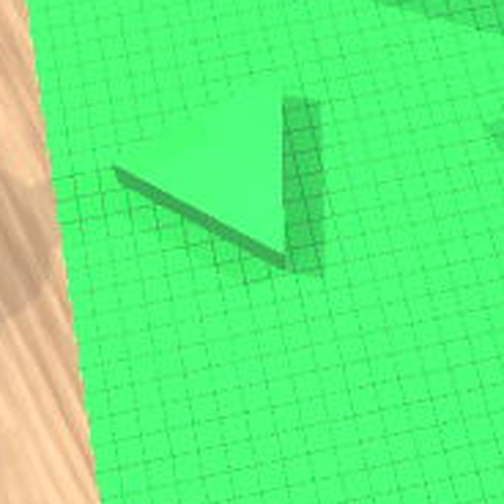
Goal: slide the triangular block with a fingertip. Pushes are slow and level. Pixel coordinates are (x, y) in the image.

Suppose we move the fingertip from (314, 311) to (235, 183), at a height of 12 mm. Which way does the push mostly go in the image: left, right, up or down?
up

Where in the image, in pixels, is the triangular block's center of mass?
(226, 170)

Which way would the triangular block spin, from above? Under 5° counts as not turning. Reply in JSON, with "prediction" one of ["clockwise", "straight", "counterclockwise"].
{"prediction": "straight"}
